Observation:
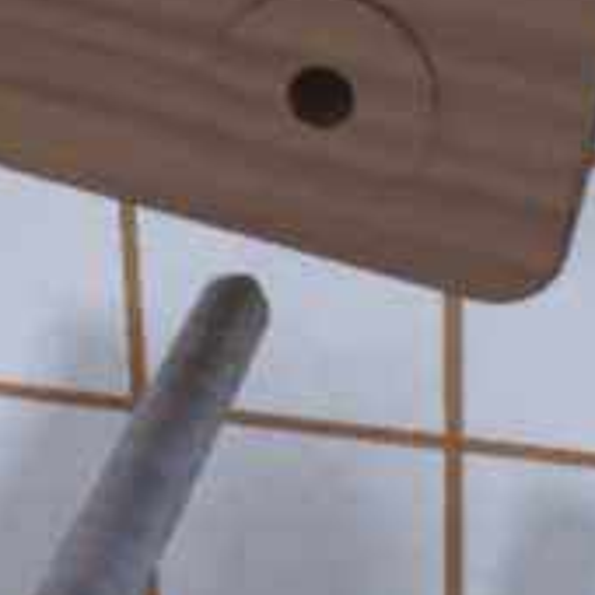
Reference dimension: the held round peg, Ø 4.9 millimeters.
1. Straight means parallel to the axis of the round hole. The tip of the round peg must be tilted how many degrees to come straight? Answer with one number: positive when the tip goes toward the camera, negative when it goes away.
+5°
